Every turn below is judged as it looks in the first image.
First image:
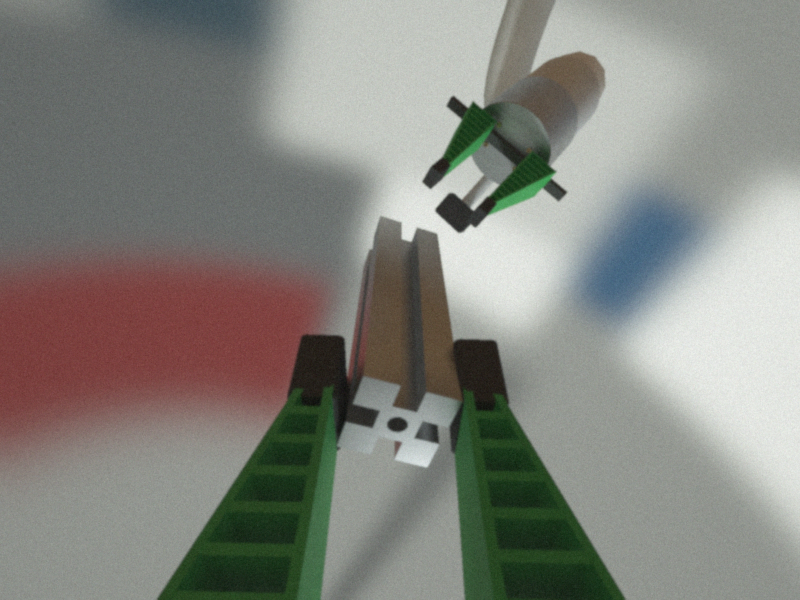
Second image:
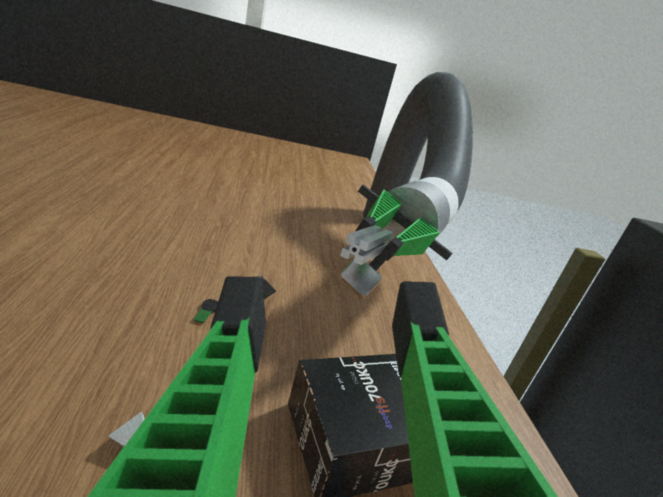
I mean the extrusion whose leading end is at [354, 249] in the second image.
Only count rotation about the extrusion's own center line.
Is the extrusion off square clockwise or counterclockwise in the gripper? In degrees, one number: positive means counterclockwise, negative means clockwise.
-17

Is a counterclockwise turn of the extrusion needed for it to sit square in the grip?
Yes

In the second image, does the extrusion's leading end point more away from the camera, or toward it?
Toward
